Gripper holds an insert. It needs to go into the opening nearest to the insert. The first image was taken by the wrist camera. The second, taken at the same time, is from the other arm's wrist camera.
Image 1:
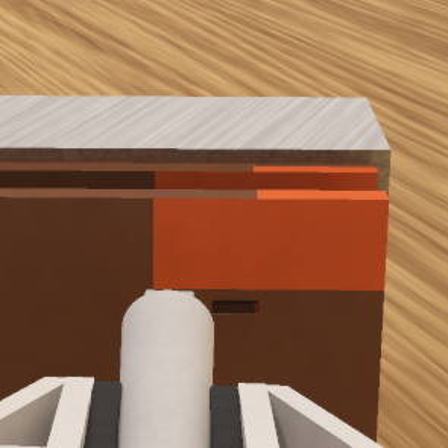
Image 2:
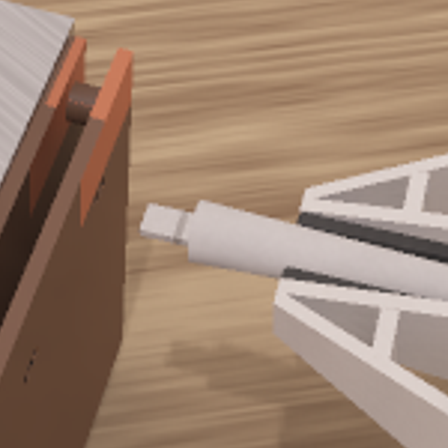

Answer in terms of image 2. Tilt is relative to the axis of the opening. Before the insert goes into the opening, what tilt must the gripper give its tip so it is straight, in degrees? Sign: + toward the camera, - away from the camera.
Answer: +4°
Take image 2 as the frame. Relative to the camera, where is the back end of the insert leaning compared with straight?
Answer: Toward the camera
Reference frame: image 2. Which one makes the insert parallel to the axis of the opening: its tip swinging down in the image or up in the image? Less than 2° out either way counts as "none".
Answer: Up
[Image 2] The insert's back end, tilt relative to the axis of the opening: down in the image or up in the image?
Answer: Up
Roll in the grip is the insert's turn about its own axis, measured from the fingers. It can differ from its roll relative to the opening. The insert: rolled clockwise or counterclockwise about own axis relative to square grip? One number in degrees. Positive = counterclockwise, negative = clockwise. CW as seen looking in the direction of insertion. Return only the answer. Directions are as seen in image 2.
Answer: 0
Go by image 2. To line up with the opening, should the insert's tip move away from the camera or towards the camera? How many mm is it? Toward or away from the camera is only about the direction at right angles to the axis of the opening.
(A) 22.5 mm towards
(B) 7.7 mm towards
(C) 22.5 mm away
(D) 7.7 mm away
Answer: D
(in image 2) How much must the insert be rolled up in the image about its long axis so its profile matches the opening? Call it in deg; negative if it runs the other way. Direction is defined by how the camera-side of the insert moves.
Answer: -2
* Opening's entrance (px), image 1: [235, 307]
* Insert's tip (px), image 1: [169, 296]
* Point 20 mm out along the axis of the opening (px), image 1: [246, 442]
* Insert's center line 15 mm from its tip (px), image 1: [166, 384]
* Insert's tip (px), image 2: [144, 219]
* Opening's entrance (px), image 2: [99, 192]
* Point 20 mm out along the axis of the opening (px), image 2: [259, 237]
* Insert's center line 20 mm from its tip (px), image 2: [314, 257]
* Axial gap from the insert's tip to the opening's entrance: 7.3 mm
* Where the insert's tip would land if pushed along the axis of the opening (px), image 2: [84, 202]
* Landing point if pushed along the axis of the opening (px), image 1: [170, 256]
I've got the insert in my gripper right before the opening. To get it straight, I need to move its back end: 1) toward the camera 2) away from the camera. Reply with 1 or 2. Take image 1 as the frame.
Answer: 2
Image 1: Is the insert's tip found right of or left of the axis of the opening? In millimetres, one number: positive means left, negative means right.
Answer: +5.8
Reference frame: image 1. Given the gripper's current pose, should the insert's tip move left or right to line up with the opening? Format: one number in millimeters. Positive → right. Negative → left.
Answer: +5.8
